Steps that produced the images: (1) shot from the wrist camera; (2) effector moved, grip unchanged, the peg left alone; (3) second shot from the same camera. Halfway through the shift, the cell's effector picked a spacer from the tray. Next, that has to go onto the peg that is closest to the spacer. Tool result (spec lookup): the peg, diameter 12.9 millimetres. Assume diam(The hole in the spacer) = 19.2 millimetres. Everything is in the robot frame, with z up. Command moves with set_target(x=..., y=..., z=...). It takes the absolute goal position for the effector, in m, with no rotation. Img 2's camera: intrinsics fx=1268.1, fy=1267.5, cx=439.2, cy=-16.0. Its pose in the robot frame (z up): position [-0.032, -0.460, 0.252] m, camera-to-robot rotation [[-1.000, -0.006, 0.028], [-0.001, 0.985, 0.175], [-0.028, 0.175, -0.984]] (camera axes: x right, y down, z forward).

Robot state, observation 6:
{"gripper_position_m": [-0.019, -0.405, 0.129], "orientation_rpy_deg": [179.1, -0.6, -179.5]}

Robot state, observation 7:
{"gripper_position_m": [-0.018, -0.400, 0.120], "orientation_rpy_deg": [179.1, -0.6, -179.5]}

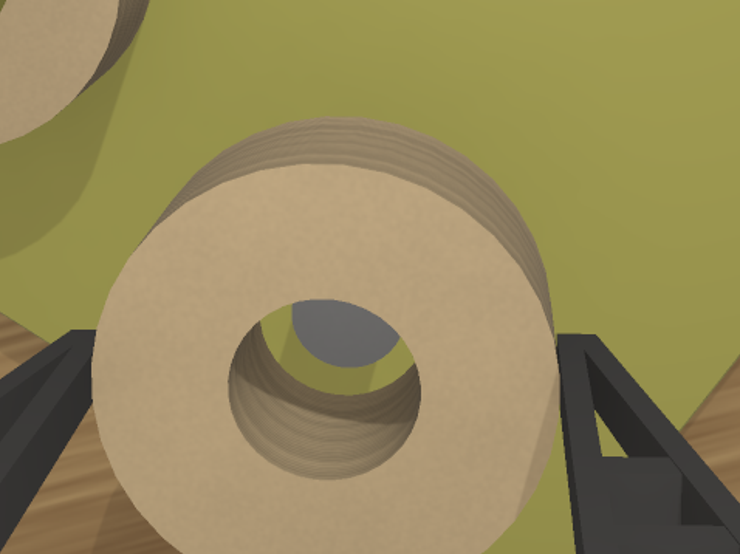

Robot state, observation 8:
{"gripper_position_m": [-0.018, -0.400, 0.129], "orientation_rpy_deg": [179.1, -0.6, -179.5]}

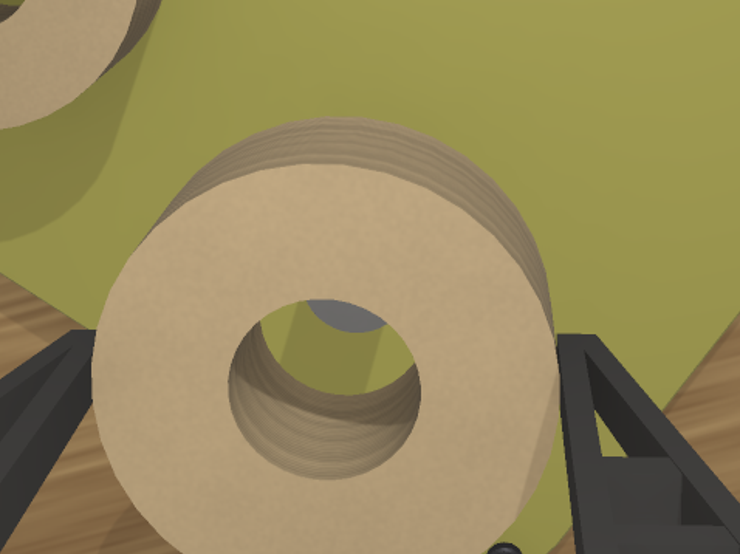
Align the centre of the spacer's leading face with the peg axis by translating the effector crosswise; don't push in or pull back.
set_target(x=-0.018, y=-0.400, z=0.129)
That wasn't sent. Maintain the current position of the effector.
set_target(x=-0.018, y=-0.400, z=0.129)
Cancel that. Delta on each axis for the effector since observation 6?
[0.001, 0.005, 0.000]
